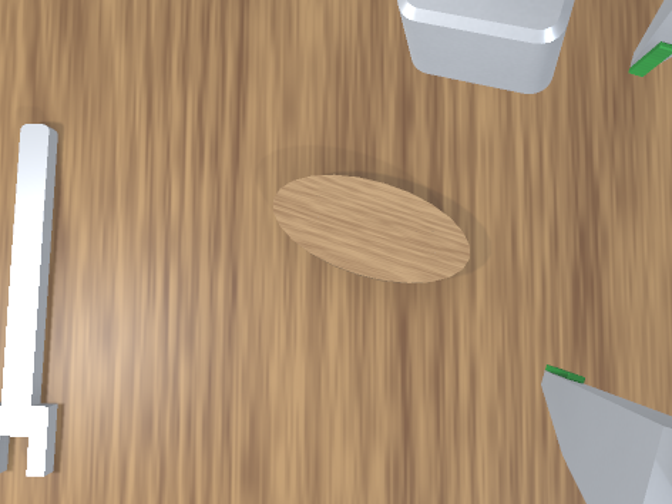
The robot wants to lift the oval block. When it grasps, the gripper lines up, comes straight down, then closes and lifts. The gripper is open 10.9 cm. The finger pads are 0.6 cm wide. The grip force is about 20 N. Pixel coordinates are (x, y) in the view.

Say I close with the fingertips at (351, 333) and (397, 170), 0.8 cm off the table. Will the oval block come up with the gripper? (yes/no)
yes
